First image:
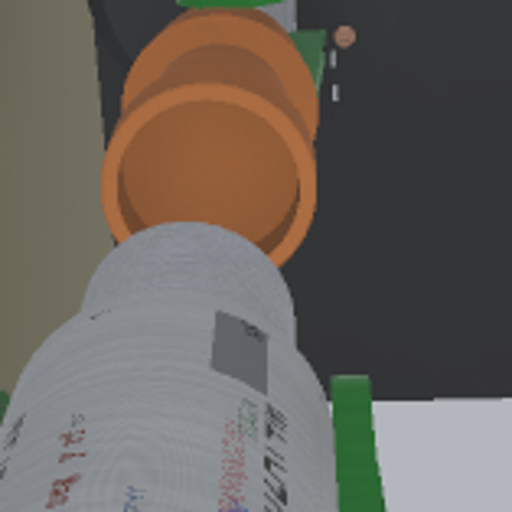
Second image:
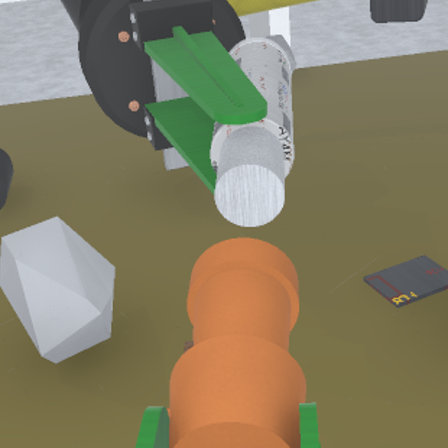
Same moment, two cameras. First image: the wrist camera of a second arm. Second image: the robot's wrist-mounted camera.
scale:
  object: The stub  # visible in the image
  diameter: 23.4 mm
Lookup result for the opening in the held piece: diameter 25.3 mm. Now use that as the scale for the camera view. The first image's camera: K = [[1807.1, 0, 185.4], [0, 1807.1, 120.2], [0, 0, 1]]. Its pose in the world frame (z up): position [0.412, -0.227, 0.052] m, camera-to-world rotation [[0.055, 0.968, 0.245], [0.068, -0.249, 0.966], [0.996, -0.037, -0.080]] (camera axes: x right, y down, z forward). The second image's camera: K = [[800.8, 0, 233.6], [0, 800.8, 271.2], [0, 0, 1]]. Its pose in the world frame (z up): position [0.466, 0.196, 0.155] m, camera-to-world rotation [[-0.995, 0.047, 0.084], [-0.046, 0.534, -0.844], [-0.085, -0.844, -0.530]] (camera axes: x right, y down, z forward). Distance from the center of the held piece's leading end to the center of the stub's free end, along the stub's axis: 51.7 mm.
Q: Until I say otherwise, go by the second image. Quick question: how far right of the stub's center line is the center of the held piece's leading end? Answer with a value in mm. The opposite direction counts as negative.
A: 0.0
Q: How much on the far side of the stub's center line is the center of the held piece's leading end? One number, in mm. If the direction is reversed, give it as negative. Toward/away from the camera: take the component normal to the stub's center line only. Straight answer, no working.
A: 0.0
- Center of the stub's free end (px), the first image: [187, 323]
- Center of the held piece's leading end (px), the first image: [208, 189]
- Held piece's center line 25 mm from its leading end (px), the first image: [215, 141]
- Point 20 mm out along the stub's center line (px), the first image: [196, 264]
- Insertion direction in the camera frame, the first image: [-0.05, 0.25, -0.97]
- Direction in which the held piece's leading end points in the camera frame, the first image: [-0.05, 0.25, -0.97]
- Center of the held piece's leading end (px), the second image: [244, 283]
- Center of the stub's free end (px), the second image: [249, 196]
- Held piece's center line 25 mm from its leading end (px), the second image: [240, 338]
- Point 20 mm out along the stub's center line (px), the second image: [247, 226]
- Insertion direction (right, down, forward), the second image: [0.04, -0.55, 0.84]
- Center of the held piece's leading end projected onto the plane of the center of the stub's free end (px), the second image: [249, 196]
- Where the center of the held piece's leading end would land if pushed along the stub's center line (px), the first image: [187, 323]
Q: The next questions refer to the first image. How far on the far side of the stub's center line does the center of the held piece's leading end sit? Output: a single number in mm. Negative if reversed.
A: 0.0
